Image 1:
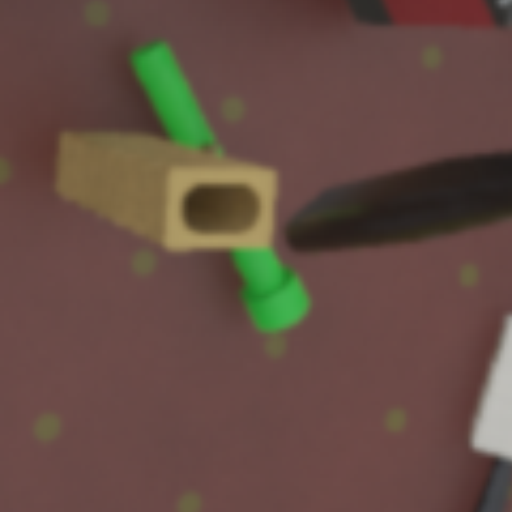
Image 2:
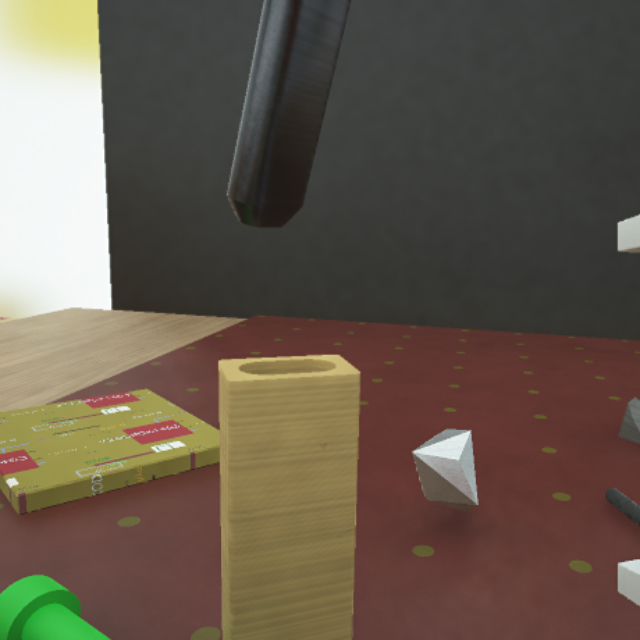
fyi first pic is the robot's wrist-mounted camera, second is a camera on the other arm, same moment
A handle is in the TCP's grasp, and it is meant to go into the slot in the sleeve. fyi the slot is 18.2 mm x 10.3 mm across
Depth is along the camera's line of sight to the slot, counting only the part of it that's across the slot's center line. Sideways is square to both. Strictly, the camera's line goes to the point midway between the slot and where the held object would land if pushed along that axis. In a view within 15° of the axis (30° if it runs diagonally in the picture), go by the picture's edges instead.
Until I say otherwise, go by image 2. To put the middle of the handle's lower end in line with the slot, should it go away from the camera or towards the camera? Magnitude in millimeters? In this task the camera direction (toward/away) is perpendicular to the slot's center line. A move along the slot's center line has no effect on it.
away, 2.9 mm
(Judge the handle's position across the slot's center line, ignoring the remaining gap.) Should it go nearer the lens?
No
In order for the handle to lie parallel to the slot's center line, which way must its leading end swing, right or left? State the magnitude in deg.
right, 12°
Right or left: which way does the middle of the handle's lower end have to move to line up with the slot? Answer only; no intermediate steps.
right
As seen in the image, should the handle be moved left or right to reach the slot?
Right
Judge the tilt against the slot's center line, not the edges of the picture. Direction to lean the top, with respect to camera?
Away from the camera.
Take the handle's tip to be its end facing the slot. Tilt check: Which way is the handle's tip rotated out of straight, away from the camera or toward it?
The tip is rotated 12° away from the camera.
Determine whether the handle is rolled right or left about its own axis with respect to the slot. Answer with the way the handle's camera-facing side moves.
right
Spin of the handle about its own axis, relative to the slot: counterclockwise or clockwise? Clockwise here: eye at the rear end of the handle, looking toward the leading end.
counterclockwise
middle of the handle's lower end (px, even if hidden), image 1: [311, 221]
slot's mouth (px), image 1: [221, 208]
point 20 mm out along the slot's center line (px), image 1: [268, 225]
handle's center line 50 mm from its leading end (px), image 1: [438, 198]
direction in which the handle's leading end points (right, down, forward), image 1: [-0.24, 0.26, 0.93]
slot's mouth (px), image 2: [288, 366]
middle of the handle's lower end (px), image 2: [261, 223]
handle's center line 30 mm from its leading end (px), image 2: [300, 42]
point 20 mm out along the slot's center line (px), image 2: [289, 260]
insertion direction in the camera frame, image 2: [-0.05, 0.98, 0.19]
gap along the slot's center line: 26.6 mm
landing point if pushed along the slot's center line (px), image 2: [261, 370]
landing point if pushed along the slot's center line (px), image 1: [245, 198]
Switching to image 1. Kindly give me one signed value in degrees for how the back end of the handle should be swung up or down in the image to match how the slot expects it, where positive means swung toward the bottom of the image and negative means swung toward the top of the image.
+10°
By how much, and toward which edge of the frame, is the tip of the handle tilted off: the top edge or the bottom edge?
10° toward the bottom edge
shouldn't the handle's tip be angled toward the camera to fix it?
yes
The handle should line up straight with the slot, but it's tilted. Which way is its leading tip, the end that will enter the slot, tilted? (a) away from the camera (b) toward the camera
a
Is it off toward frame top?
Yes
